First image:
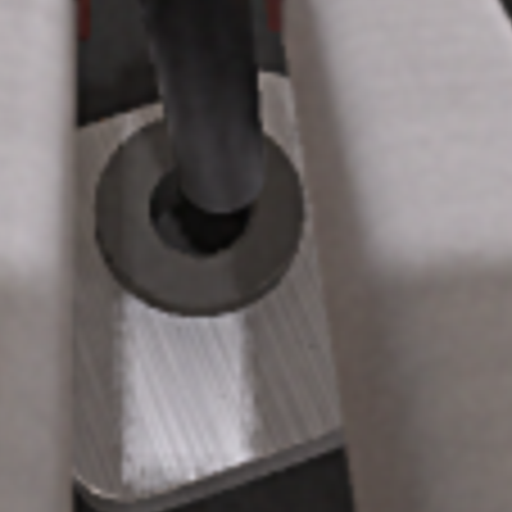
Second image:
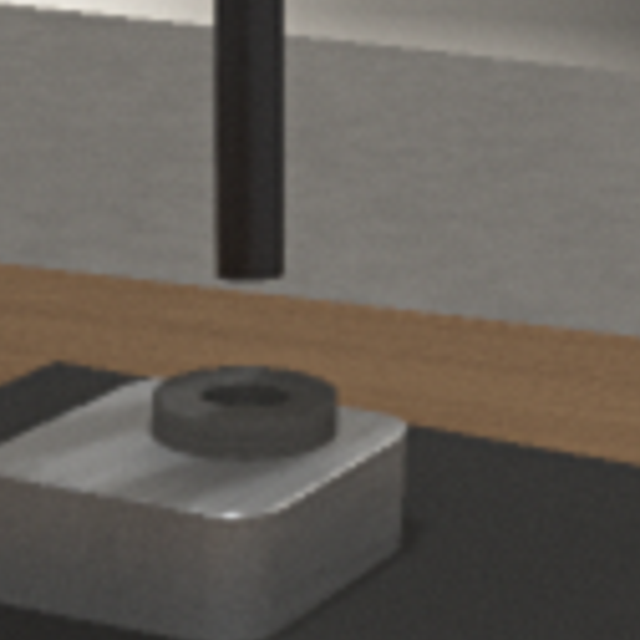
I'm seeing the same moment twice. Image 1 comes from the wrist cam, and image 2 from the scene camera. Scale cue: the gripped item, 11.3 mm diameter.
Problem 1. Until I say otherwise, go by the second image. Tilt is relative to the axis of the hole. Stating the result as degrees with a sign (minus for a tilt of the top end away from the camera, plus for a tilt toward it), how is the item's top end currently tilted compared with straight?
-4°
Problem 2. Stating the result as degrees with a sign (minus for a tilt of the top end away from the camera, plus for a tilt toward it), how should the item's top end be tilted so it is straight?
+4°
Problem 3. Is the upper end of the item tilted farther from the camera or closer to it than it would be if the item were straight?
farther
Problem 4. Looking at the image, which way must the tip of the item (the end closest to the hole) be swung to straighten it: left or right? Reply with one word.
left
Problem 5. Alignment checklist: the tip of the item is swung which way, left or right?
right
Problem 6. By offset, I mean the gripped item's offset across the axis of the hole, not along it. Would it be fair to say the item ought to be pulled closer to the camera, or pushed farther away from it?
pushed
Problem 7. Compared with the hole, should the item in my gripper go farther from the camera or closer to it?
It should go farther from the camera.
